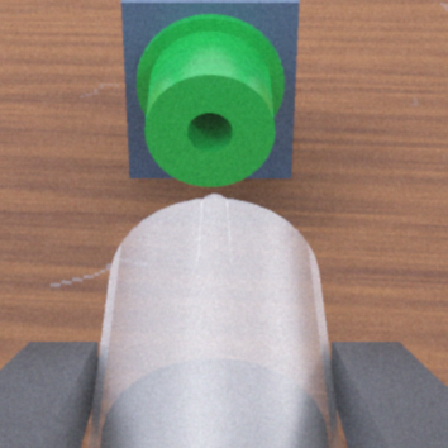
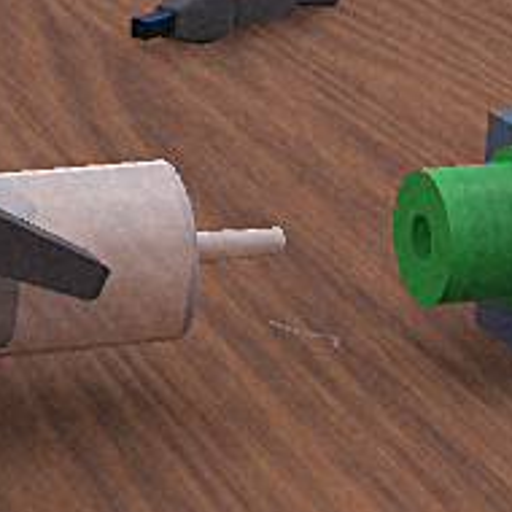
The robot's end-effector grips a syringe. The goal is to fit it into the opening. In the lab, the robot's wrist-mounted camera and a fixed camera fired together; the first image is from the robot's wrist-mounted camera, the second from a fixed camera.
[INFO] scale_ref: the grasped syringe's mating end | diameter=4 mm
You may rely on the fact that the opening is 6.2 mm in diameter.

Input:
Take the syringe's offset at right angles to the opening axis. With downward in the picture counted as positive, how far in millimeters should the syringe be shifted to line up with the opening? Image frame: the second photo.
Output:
+1.3 mm

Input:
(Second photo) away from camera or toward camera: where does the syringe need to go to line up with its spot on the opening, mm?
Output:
away from camera, 1.1 mm
